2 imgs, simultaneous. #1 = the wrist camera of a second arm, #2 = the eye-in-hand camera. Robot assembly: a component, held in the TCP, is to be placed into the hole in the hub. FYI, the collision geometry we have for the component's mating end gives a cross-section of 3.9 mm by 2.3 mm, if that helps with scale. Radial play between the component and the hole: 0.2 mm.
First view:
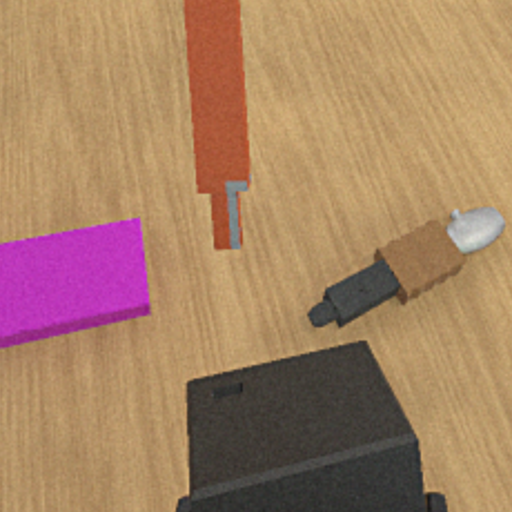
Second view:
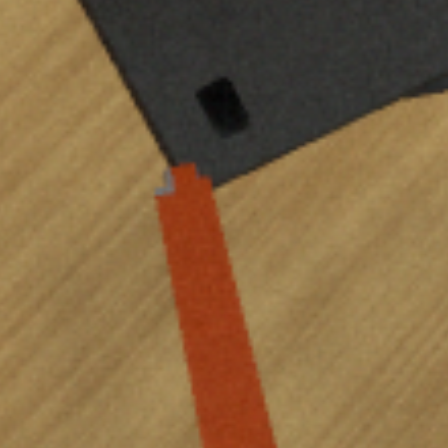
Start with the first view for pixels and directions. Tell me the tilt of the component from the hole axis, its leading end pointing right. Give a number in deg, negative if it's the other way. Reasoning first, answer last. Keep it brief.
Leading end at (228, 246)
30 mm back along its center line: (214, 36)
If it were straight, that would be at (204, 36)
The difference has a component of 9.8 px right
At about 7.34 px/mm, that's 9.8 / 7.34 = 1.3 mm
Its rear end leans asin(1.3 / 30) = 2° that way, so its leading end points left
Final answer: -2

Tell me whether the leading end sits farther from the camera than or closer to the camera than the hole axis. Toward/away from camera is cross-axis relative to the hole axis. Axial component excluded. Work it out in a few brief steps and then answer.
The first view: leading end at (228, 246), hole at (227, 390)
The second view: leading end at (184, 192), hole at (223, 108)
Let g be the gap along the axis, d the offset away from the first view's camera, and s the offset to the right in the first view
s ≈ 2.5 mm
In the first view it looks 17.9 mm out along the axis: 0.87 g + 0.5 d - 0.01 s = 17.9
In the second view it looks -3.5 mm across the axis (right is positive): -0.96 d - 0.28 s = -3.5
Solving: g = 18.9 mm, d = 2.9 mm
Final answer: Farther

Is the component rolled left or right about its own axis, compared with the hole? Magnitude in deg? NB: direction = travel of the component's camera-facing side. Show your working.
Across its leading end, its midline runs from (215, 246) to (242, 245)
Matched to the hole, that would run from (215, 248) to (242, 244)
So it's rolled about 14° left
Final answer: Left, 14 deg

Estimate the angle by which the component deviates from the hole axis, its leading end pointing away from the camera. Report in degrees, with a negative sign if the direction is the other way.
3
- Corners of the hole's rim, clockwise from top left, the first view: (211, 389), (242, 381), (244, 392), (212, 400)
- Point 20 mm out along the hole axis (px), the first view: (211, 250)
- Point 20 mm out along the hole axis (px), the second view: (240, 210)
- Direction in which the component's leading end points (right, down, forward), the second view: [-0.10, -0.30, 0.95]
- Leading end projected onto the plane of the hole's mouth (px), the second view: (173, 96)
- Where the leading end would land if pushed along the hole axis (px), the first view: (243, 375)

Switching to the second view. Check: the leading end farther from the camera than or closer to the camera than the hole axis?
Closer
